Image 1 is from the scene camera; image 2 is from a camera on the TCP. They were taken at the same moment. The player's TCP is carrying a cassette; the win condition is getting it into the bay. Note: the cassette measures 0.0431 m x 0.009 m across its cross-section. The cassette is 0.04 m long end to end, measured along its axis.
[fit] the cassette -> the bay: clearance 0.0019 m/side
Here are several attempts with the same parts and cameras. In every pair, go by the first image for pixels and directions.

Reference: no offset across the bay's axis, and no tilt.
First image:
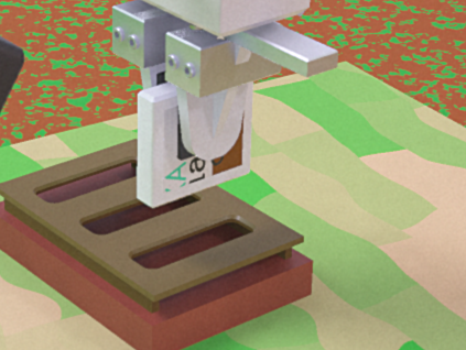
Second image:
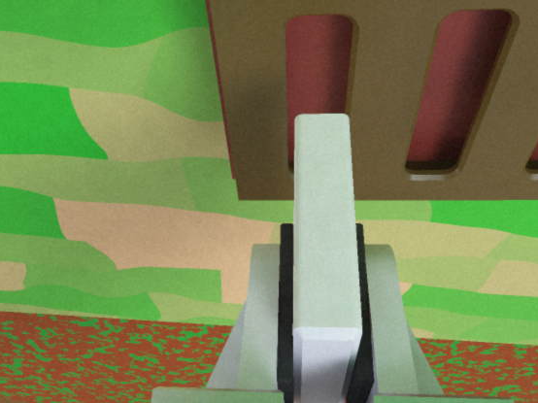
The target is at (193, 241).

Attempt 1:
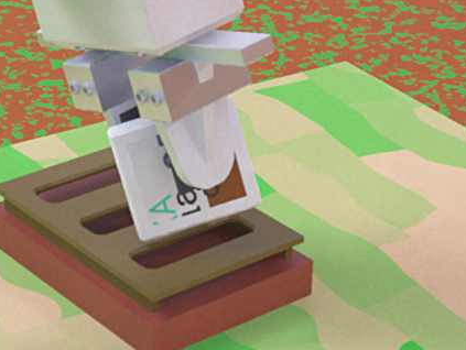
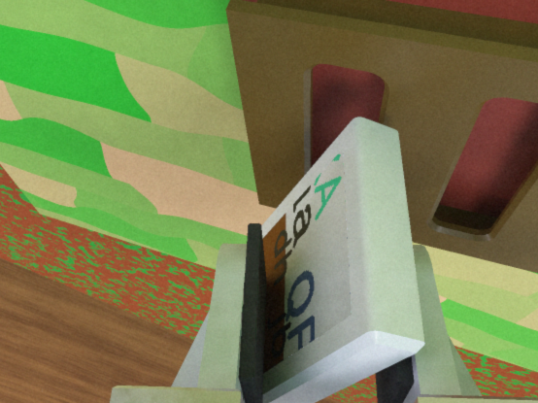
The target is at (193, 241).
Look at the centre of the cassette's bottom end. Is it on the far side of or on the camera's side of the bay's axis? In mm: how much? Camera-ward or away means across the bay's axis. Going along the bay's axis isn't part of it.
camera's side, 1.3 mm

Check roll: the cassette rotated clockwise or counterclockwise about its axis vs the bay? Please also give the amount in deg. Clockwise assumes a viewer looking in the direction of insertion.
clockwise, 28 degrees

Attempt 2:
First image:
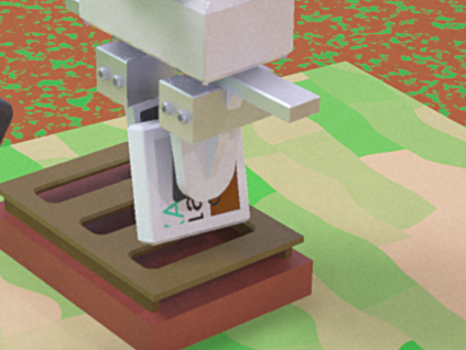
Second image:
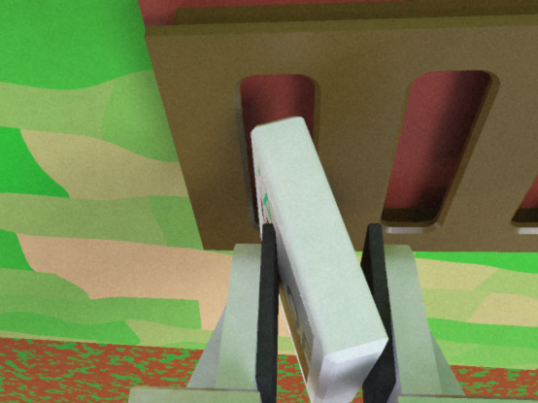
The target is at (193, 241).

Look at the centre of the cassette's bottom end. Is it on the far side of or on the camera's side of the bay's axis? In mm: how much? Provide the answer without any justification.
0.0 mm

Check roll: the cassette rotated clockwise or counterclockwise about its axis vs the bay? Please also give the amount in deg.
0 degrees

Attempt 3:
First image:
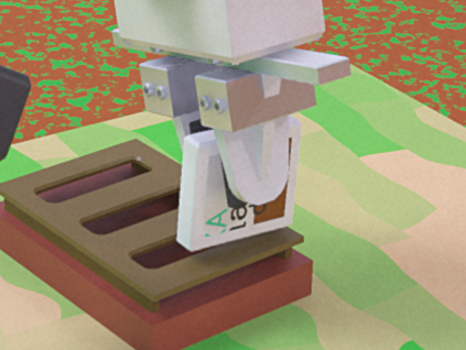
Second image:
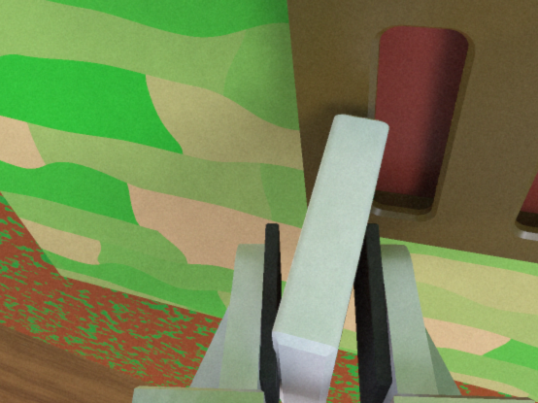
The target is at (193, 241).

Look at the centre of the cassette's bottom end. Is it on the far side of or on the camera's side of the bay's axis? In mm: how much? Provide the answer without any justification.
camera's side, 0.1 mm

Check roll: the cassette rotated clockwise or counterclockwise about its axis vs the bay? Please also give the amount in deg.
clockwise, 5 degrees

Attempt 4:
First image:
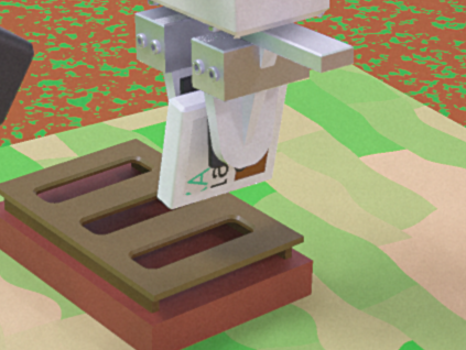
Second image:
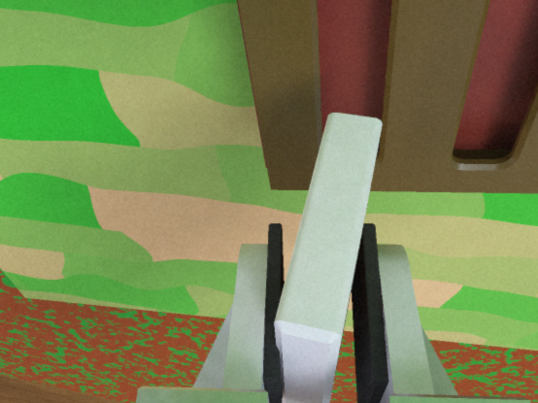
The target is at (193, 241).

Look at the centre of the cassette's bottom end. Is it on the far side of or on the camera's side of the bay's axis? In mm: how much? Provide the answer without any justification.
far side, 5.4 mm

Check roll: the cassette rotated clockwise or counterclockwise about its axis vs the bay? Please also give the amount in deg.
clockwise, 4 degrees

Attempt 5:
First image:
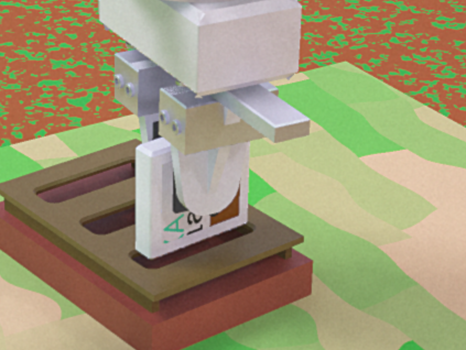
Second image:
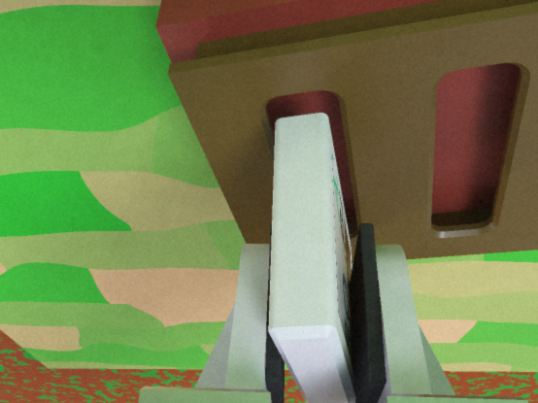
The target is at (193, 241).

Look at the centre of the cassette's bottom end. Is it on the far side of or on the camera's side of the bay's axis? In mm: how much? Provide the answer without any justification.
camera's side, 0.3 mm

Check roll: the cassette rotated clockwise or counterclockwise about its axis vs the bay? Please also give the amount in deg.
0 degrees
